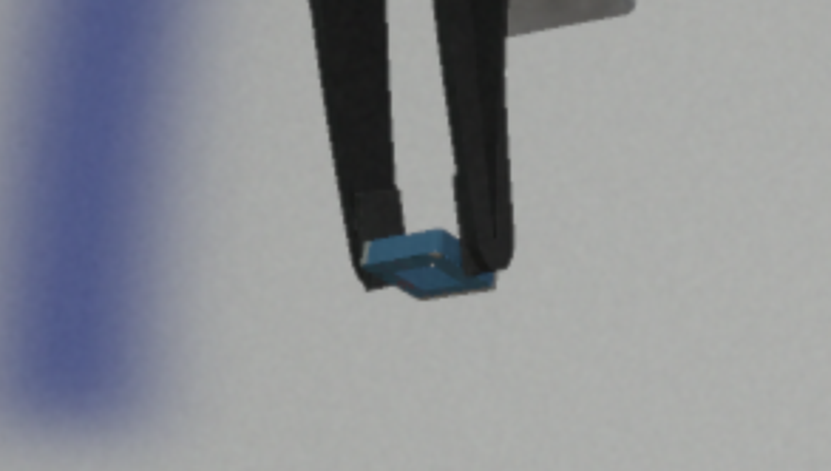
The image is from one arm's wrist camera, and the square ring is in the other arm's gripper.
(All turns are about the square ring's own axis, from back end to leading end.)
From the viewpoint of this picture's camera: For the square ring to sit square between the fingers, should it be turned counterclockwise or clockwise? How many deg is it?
6 degrees clockwise
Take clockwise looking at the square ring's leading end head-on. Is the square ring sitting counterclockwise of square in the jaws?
yes
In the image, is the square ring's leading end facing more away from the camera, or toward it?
toward
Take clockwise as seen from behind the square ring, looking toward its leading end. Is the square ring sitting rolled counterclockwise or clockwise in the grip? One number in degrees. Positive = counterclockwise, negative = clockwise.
-6
